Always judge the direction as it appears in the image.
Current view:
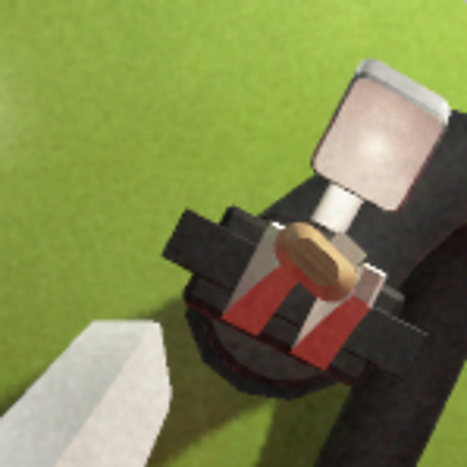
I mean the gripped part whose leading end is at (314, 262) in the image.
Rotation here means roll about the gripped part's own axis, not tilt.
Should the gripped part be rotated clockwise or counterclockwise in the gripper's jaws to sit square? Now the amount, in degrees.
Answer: 15.8° counterclockwise
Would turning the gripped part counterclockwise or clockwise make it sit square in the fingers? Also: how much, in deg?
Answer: 15.8° counterclockwise
